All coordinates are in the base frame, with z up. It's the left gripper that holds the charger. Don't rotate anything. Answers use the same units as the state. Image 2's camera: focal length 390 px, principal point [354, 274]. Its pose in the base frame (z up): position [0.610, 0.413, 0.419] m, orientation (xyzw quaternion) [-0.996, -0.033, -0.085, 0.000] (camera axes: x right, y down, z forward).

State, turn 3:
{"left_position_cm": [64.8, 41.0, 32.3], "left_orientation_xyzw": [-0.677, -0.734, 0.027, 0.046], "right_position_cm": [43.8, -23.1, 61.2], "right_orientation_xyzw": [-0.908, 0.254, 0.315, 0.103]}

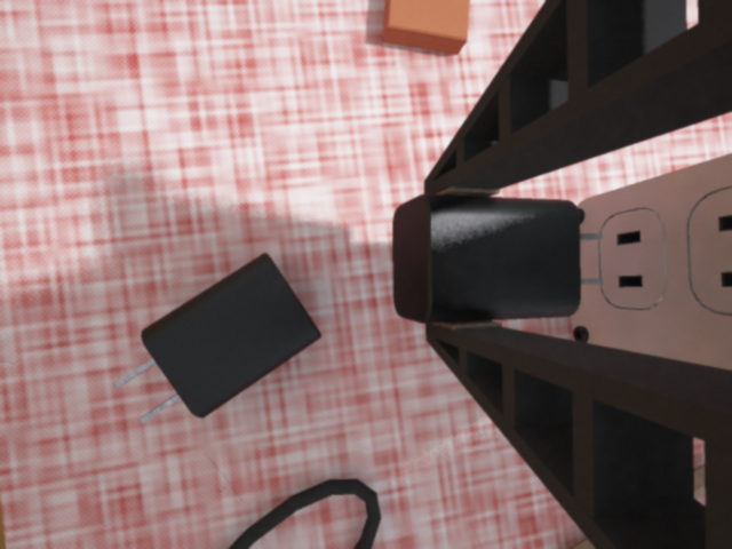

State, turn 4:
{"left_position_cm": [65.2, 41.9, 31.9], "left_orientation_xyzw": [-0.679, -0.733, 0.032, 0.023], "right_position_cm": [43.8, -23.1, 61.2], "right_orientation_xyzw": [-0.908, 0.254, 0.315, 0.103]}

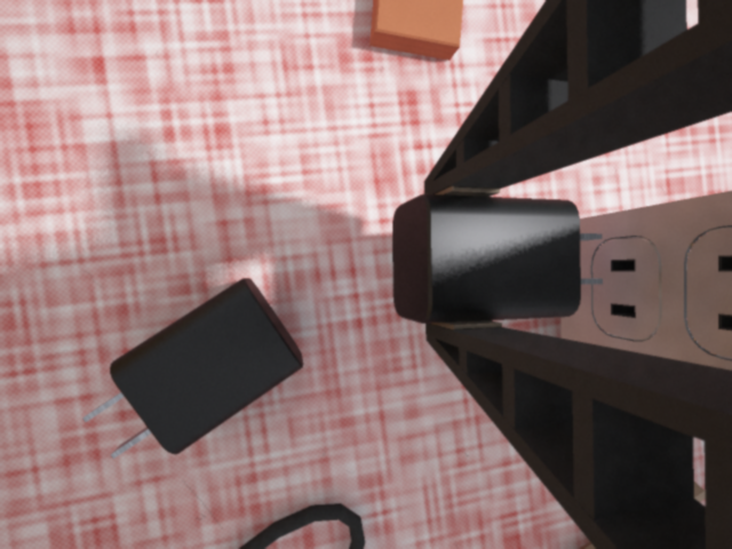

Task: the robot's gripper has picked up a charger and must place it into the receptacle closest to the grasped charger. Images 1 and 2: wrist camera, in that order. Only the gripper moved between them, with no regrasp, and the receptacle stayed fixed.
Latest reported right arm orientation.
[-0.908, 0.254, 0.315, 0.103]
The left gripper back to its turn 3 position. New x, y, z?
[64.8, 41.0, 32.3]
